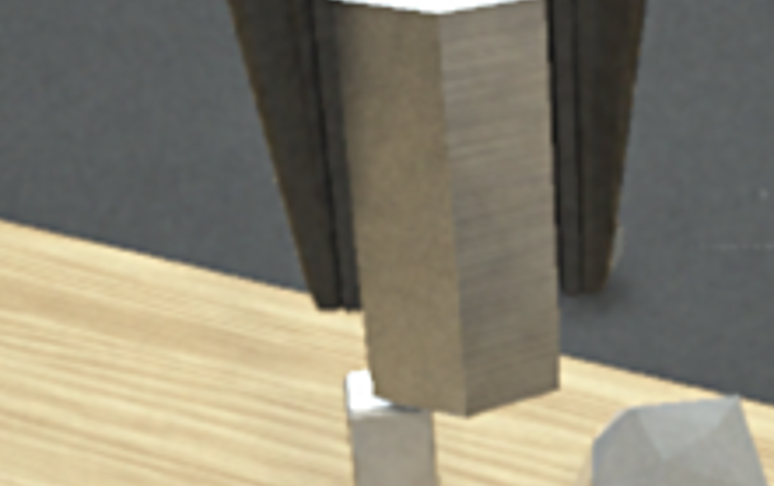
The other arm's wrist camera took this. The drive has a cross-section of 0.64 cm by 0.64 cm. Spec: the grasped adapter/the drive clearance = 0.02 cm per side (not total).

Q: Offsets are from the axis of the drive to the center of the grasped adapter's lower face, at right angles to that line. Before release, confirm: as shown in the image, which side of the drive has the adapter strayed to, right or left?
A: Right
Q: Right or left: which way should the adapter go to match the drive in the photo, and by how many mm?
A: Left, 5.9 mm
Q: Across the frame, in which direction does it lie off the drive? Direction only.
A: right
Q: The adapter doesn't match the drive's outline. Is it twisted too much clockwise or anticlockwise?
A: anticlockwise
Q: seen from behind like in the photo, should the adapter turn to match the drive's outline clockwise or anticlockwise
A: clockwise
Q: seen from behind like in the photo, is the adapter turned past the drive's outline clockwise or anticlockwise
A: anticlockwise
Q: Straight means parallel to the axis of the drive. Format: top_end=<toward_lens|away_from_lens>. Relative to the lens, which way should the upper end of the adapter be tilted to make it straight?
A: top_end=toward_lens
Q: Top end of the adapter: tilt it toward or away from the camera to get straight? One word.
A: toward
